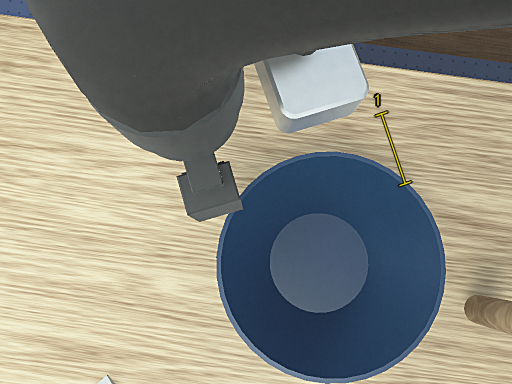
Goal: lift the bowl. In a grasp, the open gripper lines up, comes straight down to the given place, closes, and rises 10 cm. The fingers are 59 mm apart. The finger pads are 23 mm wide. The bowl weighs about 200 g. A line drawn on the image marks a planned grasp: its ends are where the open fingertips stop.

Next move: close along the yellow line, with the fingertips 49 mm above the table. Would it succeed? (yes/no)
no
